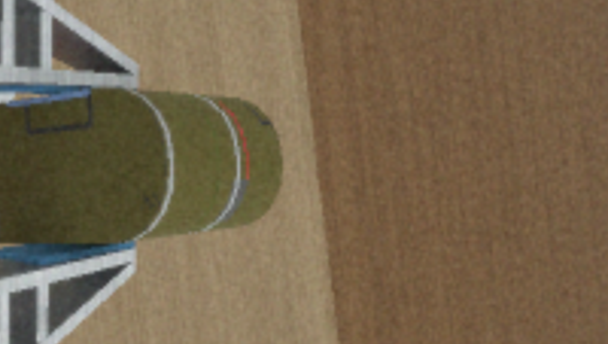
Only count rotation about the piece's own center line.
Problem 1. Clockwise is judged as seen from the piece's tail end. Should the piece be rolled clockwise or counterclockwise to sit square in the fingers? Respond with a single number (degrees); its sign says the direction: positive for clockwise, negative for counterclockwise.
6
